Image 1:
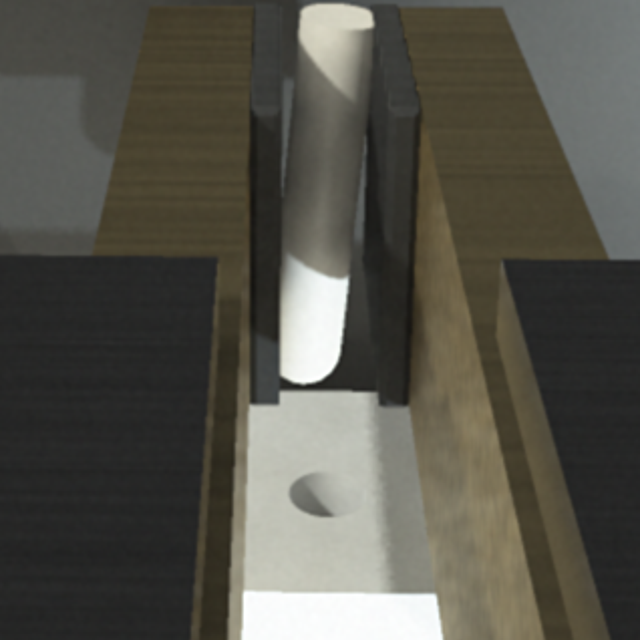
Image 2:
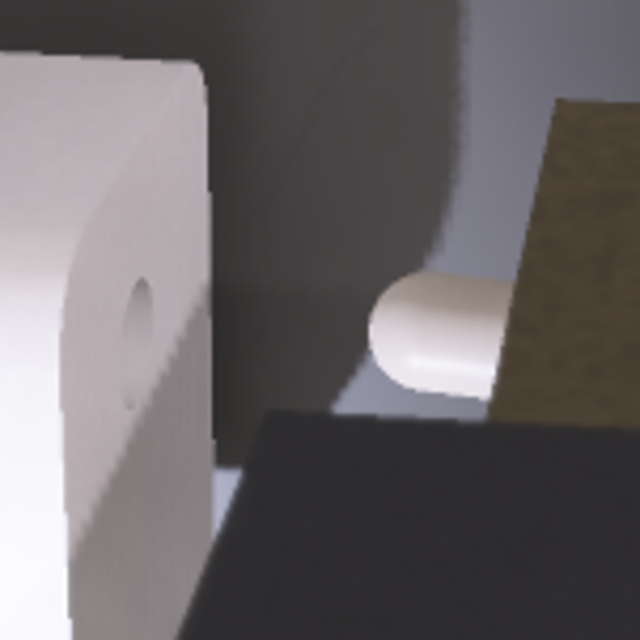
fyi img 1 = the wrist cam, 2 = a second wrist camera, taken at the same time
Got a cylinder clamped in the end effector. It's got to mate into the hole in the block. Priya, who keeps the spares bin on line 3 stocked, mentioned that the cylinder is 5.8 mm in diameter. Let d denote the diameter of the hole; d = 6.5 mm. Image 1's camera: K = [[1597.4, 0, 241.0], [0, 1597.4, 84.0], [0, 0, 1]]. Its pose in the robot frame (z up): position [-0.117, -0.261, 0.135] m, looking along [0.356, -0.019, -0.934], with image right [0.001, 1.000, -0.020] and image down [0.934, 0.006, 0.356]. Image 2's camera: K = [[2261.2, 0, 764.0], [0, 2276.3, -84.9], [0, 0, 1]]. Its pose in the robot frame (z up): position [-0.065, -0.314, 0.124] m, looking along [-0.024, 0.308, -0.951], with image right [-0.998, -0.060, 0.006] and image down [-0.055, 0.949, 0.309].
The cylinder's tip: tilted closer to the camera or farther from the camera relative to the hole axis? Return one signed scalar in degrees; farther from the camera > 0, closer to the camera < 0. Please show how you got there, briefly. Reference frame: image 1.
If it were straight, the cylinder would be seen about 59° from end-on
It's seen about 59° from end-on
Its tail end leans 59 - 59 = 0°
Final answer: 0
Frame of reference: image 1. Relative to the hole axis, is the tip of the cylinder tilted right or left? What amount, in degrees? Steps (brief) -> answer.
Tip at [300, 376]
30 mm back along its center line: [339, 26]
If it were straight, that would be at [305, 24]
The difference has a component of 34.1 px right
At about 13.54 px/mm, that's 34.1 / 13.54 = 2.5 mm
Its tail end leans asin(2.5 / 30) = 5° that way, so its tip points left
Final answer: left, 5 deg
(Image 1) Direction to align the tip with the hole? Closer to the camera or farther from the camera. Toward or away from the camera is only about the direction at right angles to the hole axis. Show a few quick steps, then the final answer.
Image 1: tip at [300, 376], hole at [327, 494]
Image 2: tip at [371, 323], hole at [136, 343]
Let g be the gap along the axis, d the offset away from image 1's camera, and s the offset to the right in image 1
s ≈ -2.4 mm
In image 1 it looks 9.1 mm out along the axis: 0.82 g + 0.58 d + 0.01 s = 9.1
In image 2 it looks 11.2 mm out along the axis: 0.97 g + 0.2 d + 0.11 s = 11.2
Solving: g = 12.1 mm, d = -1.4 mm
Final answer: farther
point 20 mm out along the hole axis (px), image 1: [332, 282]
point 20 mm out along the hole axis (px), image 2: [531, 363]
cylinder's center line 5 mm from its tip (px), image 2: [470, 336]
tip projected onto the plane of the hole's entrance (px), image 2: [129, 310]
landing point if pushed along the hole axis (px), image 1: [298, 502]
